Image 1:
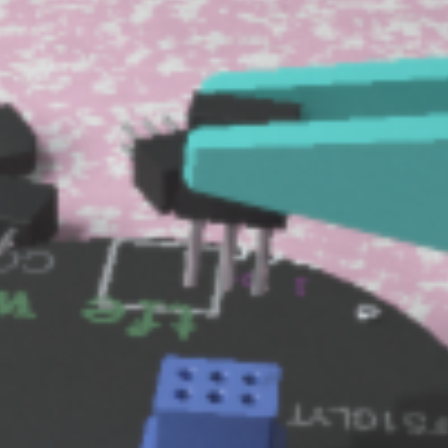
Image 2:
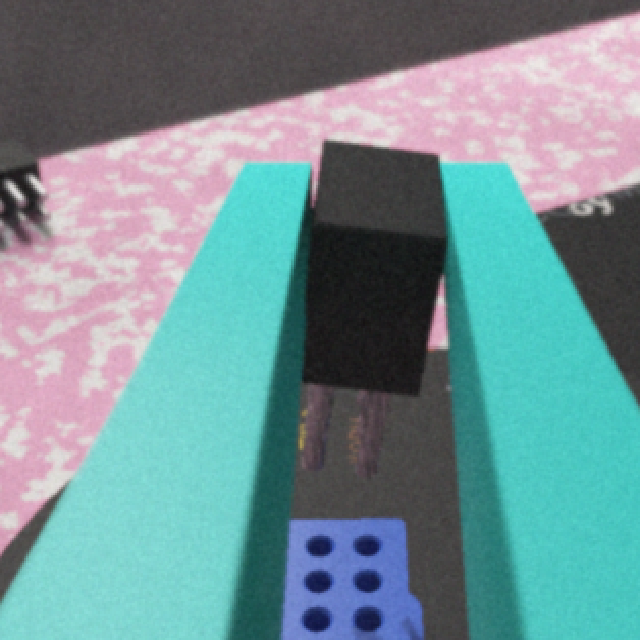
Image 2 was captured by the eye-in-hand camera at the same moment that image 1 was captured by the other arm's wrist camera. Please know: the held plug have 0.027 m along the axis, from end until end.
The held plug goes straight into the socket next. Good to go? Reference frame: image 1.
Not yet. Swing the held plug's back end 2.4 degrees left and 8.3 degrees towards the camera, pivoting on its lower end. Then push it straight in.
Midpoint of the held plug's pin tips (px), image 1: [225, 281]
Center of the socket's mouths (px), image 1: [218, 386]
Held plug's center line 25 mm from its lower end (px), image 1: [243, 123]
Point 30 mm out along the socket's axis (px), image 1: [230, 215]
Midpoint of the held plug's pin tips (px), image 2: [340, 432]
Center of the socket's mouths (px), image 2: [343, 581]
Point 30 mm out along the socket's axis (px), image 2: [340, 332]
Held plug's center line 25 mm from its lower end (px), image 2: [378, 209]
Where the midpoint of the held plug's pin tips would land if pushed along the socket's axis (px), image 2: [342, 581]
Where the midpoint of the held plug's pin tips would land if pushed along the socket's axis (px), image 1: [218, 386]
